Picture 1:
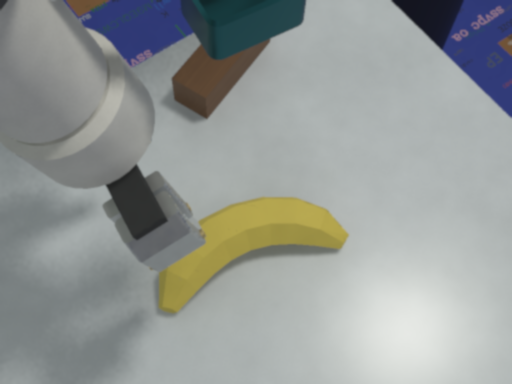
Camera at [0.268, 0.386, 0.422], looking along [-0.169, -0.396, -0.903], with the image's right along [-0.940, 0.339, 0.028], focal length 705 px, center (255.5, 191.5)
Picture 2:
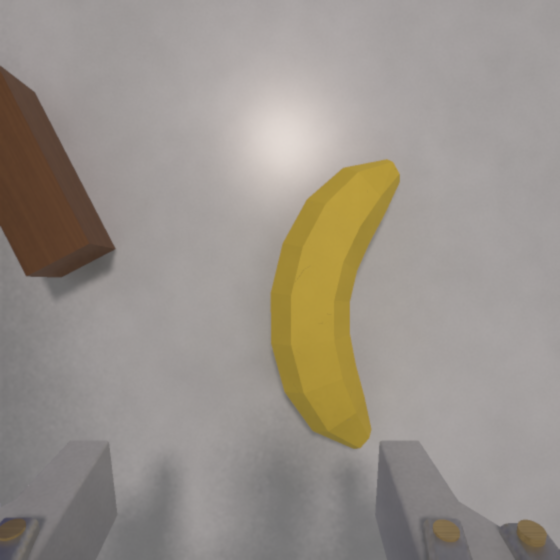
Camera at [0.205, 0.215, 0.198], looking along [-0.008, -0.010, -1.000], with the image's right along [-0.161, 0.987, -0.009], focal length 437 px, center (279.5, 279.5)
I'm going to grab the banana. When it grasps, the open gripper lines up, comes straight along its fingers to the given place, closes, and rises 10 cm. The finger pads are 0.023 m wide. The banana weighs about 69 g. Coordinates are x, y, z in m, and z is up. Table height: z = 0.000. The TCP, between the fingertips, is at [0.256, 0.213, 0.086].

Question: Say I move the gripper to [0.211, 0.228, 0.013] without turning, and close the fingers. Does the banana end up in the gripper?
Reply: Yes

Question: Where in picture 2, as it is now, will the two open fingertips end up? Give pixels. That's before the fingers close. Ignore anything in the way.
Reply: [231, 302] and [390, 301]

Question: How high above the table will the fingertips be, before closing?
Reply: 0.013 m

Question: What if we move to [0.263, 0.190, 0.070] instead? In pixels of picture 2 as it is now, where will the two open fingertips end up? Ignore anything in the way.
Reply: [51, 466] and [279, 466]

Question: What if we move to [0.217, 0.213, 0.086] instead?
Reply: [138, 329] and [401, 329]

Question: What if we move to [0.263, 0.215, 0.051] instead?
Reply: [155, 454] and [355, 455]

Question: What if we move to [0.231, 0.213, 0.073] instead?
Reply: [145, 372] and [381, 371]
